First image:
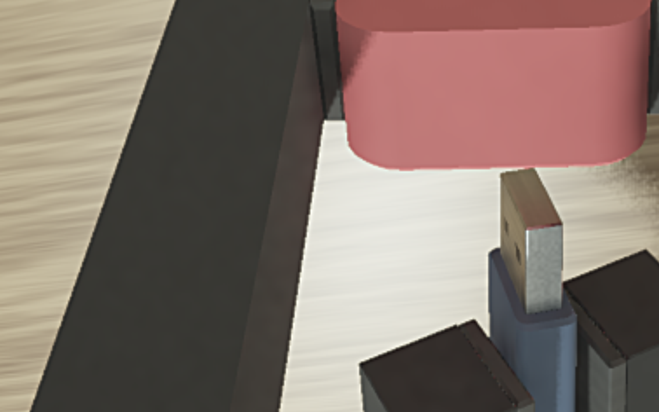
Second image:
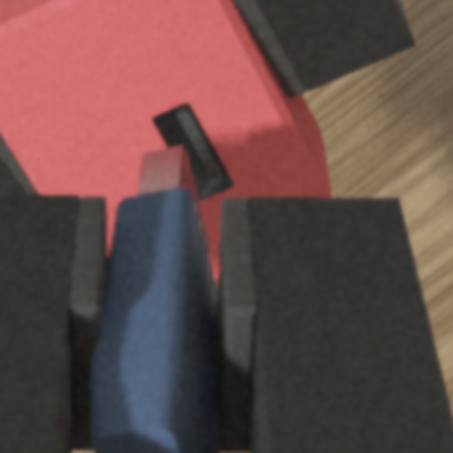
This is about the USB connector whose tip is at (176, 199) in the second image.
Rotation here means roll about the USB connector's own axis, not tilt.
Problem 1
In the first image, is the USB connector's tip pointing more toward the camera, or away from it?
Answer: Toward

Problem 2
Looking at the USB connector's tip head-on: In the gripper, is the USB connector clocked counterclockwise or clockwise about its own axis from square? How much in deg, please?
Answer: 14 degrees clockwise

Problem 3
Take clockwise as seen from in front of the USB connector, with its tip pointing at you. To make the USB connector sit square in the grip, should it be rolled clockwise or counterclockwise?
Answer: Counterclockwise

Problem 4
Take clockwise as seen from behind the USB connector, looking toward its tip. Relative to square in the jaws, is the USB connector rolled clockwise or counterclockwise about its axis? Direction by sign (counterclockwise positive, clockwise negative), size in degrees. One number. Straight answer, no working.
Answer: 14

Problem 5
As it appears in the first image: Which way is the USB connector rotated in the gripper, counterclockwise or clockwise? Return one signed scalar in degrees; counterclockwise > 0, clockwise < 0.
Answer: -14
